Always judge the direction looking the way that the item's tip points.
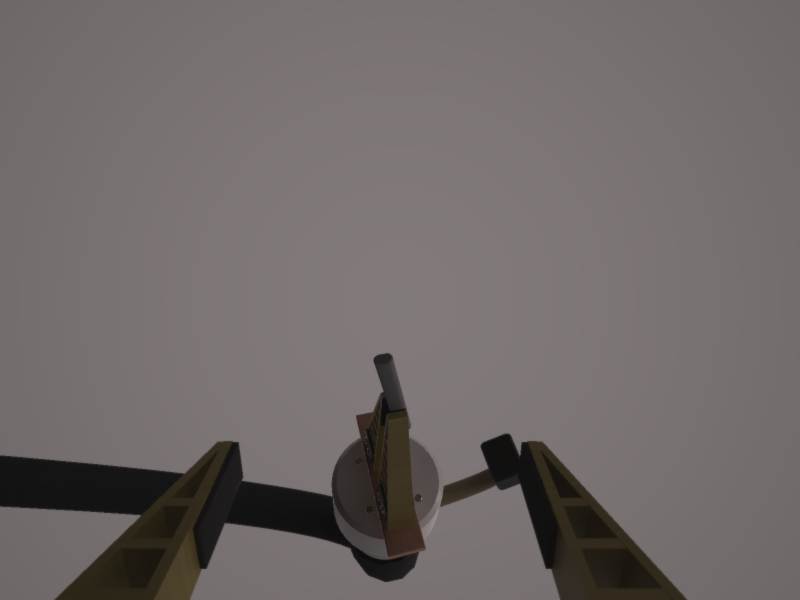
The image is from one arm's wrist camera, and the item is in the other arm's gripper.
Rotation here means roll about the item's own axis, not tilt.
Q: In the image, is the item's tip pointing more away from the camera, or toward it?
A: toward
